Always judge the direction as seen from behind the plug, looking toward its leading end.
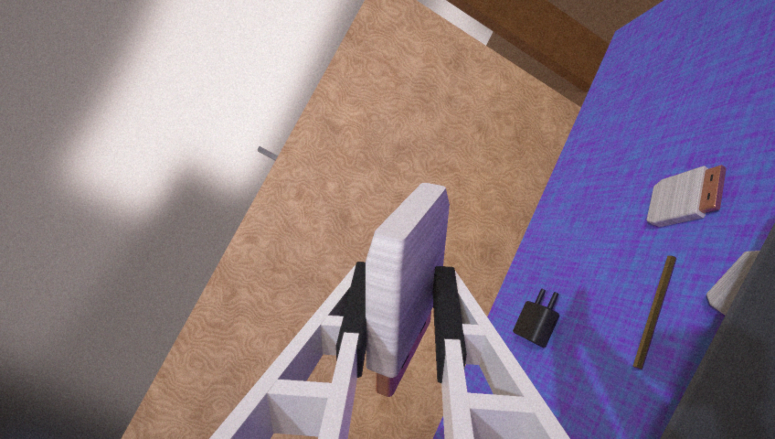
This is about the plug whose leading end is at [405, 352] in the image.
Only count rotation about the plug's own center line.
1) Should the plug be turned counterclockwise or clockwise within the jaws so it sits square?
Counterclockwise
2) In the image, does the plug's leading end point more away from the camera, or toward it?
Away
